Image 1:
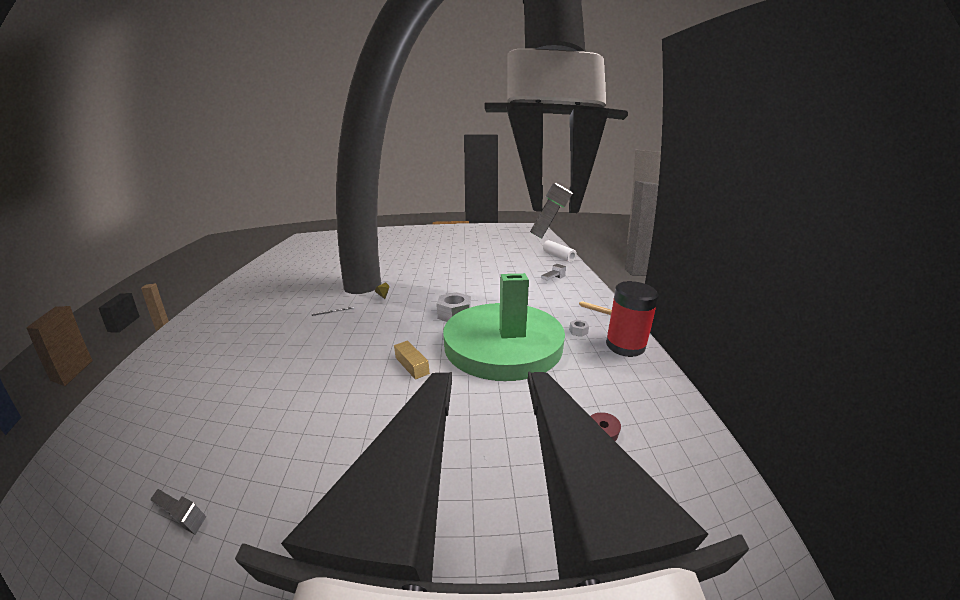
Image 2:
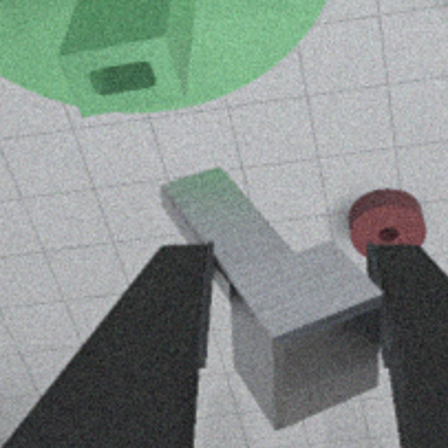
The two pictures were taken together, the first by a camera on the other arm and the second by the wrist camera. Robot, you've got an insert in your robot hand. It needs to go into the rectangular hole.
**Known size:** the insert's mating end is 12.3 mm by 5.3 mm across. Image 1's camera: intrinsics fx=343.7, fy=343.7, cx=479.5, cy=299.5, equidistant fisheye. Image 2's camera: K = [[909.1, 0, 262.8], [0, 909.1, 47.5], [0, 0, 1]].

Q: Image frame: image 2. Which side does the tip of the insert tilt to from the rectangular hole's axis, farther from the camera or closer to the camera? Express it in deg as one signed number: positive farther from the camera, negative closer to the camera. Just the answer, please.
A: 12
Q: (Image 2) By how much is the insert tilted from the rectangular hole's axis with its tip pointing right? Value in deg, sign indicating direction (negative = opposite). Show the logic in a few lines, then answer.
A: Tip at x=191, y=186
30 mm back along its center line: x=269, y=285
If it were straight, that would be at x=179, y=317
The difference has a component of 83.7 px right
At about 6.51 px/mm, that's 83.7 / 6.51 = 12.9 mm
Its back end leans asin(12.9 / 30) = 25° that way, so its tip points left
=> -25
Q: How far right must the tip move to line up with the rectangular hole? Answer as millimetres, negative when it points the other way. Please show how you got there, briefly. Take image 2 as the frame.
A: Tip at x=191, y=186, rectangular hole at x=122, y=79
Gap along the axis ≈ 39.0 mm
Pushed straight in, it lands at x=203, y=66
Its miss has a component of 77.9 px right
Scale that way ≈ 4.63 px/mm
Offset = 77.9 / 4.63 = 16.8 mm
=> -16.8
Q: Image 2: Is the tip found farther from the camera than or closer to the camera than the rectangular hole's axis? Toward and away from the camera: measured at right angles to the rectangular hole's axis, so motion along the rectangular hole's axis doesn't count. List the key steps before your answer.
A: Image 2: tip at x=191, y=186, rectangular hole at x=122, y=79
Image 1: tip at x=535, y=235, rectangular hole at x=514, y=276
Let g be the gap along the axis, d the offset away from image 2's camera, and s the offset to the right in image 2
s ≈ 16.8 mm
In image 2 it looks 16.1 mm out along the axis: 0.58 g + 0.81 d - 0.06 s = 16.1
In image 1 it looks 37.4 mm out along the axis: 0.93 g - 0.35 d - 0.08 s = 37.4
Solving: g = 39.1 mm, d = -6.9 mm
=> closer
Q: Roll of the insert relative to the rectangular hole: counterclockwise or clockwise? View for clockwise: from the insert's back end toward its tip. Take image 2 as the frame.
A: clockwise
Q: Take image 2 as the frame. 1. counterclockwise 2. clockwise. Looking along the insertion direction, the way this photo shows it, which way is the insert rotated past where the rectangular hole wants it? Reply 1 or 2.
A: 2
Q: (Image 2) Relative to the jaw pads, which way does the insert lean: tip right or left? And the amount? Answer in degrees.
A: 27° left
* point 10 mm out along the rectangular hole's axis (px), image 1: x=514, y=266
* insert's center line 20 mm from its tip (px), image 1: x=546, y=215
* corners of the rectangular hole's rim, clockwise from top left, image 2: x=86, y=71, x=149, y=60, x=157, y=86, x=96, y=97
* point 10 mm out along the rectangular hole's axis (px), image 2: x=116, y=106
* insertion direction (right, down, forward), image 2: [0.00, -0.54, 0.84]
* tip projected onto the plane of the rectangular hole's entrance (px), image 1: x=533, y=276
